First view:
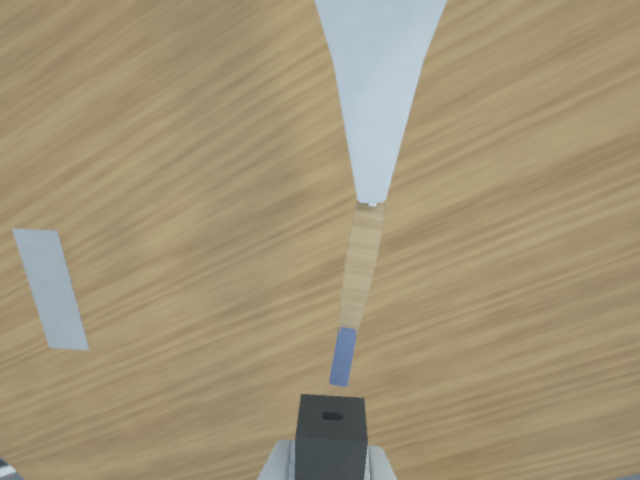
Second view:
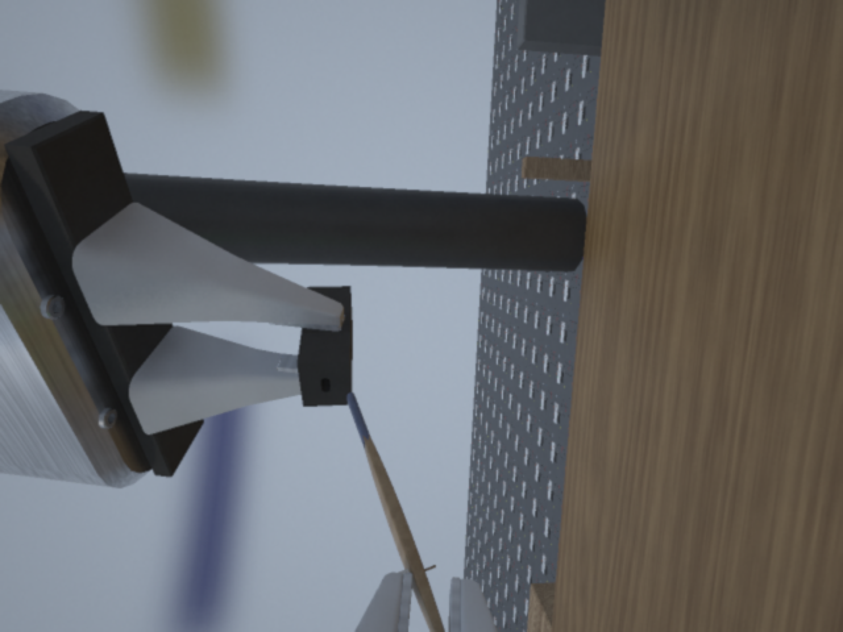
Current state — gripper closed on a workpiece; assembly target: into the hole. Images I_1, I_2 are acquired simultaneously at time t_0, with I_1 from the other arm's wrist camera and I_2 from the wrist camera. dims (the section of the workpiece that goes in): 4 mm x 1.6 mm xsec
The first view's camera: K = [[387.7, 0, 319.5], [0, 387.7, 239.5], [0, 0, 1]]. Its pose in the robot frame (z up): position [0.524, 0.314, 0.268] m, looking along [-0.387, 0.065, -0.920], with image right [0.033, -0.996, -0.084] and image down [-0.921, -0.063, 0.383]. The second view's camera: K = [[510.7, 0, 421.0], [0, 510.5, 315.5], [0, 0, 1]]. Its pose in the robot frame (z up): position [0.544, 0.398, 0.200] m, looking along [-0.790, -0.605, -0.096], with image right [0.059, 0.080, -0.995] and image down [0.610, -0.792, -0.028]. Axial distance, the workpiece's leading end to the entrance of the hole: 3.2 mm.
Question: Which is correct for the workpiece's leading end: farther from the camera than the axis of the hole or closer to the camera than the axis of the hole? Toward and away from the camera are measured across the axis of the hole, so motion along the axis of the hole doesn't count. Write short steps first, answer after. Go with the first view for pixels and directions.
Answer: The first view: tip at (338, 384), hole at (332, 416)
The second view: tip at (350, 397), hole at (325, 385)
Let g be the gap along the axis, d the offset away from the first view's camera, and s the offset to the right in the first view
s ≈ 0.8 mm
In the first view it looks 6.2 mm out along the axis: 0.71 g + 0.7 d = 6.2
In the second view it looks 5.6 mm across the axis (right is positive): 1.0 d + 0.08 s = 5.6
Solving: g = 3.3 mm, d = 5.5 mm
=> farther

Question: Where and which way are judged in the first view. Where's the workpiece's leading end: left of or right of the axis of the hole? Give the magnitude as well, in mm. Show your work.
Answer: Tip at (338, 384), hole at (332, 416)
Gap along the axis ≈ 3.2 mm
Pushed straight in, it lands at (337, 396)
Its miss has a component of 4.0 px right
Scale that way ≈ 4.85 px/mm
Offset = 4.0 / 4.85 = 0.8 mm
=> right, 0.8 mm

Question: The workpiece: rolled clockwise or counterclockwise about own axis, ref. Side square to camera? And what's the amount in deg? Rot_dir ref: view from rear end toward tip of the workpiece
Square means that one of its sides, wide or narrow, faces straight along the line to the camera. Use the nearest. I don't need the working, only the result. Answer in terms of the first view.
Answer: counterclockwise, 6°

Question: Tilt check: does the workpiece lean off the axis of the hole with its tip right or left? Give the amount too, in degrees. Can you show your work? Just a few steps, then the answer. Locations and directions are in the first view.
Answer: Tip at (338, 384)
30 mm back along its center line: (363, 244)
If it were straight, that would be at (346, 252)
The difference has a component of 17.6 px right
At about 5.16 px/mm, that's 17.6 / 5.16 = 3.4 mm
Its rear end leans asin(3.4 / 30) = 7° that way, so its tip points left
=> left, 7°

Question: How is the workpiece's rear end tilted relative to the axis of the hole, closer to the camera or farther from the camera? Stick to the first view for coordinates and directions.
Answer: farther

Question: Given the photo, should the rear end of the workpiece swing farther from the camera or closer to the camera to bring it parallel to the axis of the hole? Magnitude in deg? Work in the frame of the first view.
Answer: closer, 17°

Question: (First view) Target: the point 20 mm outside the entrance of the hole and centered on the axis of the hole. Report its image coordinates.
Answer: (337, 330)

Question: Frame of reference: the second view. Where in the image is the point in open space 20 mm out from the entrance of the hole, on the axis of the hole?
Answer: (320, 459)

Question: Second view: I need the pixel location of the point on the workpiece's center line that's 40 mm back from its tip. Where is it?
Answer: (418, 579)

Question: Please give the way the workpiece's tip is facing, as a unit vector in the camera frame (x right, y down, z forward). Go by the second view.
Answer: [-0.38, -0.67, 0.64]

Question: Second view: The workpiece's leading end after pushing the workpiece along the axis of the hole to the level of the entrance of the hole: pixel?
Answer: (350, 387)
